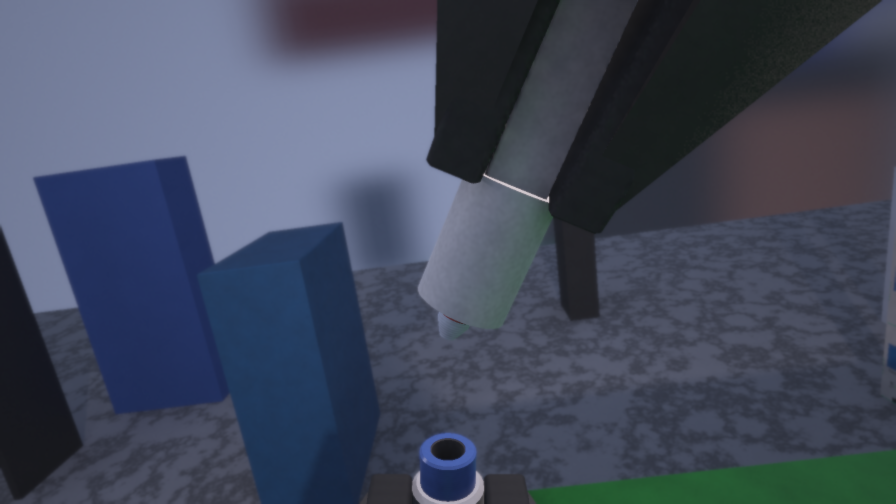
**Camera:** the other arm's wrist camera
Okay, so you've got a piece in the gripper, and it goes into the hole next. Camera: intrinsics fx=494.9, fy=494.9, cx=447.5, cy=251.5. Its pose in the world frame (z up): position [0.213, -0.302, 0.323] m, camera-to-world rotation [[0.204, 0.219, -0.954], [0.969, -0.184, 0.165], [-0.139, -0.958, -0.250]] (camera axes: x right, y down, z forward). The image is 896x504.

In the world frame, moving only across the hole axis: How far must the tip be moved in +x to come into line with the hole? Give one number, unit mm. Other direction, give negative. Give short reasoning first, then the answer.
Move right ≈ 0.2 mm, along [0.20, 0.97, -0.14]
Move away from the camera ≈ 5.7 mm, along [-0.98, 0.20, 0.00]
x: 0.2 × 0.2 + 5.7 × -0.98 = -5.5 mm
Answer: -5.5
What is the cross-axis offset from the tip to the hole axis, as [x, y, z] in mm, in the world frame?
[-5.6, 1.3, 0.0]
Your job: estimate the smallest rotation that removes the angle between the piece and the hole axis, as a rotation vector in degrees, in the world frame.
[21, -6, 0]
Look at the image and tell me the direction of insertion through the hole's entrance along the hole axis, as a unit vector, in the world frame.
[-0.03, -0.14, -0.99]
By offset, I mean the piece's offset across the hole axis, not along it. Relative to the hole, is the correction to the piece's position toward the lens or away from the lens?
Away from the lens
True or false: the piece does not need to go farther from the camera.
False
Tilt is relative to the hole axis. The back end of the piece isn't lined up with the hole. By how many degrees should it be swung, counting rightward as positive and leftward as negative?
-22°
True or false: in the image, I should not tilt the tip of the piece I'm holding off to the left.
True
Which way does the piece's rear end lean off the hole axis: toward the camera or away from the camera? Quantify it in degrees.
Toward, 1°
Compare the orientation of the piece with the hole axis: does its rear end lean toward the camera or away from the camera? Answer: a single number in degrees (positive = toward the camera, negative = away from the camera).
1
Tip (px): (446, 336)
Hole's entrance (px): (447, 448)
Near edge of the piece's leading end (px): (446, 339)
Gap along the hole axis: 24.1 mm
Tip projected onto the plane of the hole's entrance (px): (446, 471)
